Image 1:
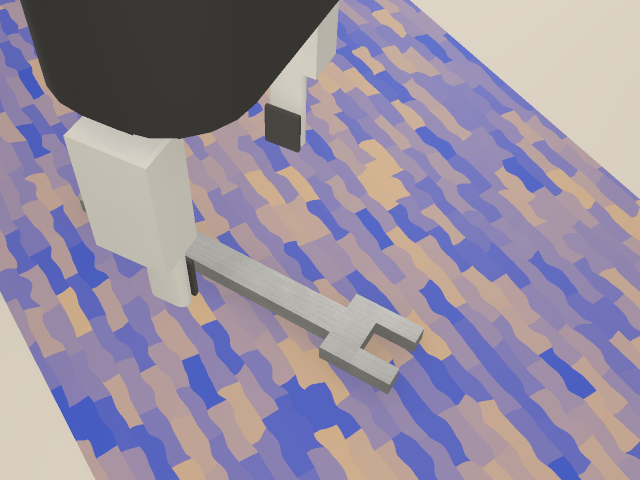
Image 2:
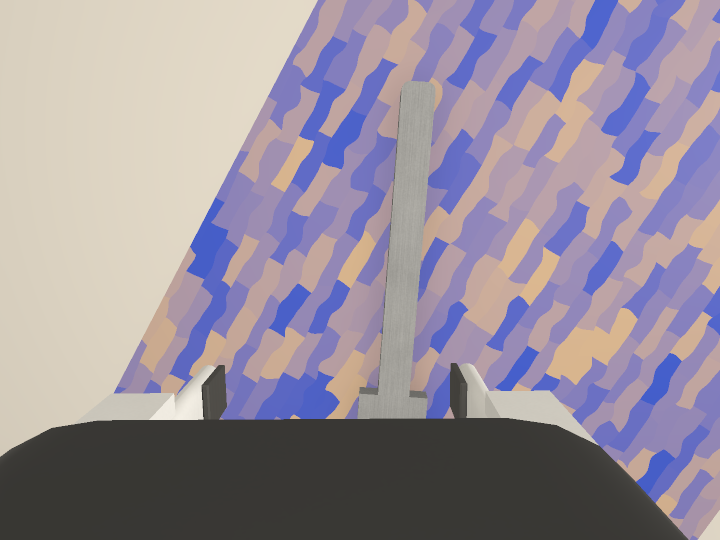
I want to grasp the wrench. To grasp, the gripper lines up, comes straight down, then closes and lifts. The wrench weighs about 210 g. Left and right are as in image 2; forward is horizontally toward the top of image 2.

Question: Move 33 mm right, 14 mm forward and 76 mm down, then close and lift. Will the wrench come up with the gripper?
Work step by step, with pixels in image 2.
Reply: Open fingertips: (338, 296) and (496, 295)
Their height above the table: 11 mm
Way in: clear.
Between the pads: nothing. They close 3 mm short of it.
Answer: No

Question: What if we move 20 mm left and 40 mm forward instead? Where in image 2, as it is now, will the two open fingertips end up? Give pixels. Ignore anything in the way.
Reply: (157, 264) and (388, 262)

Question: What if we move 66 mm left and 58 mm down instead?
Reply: (109, 336) and (276, 335)

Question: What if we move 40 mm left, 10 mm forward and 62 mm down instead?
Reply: (170, 311) and (337, 309)

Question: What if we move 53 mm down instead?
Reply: (258, 339) and (429, 338)
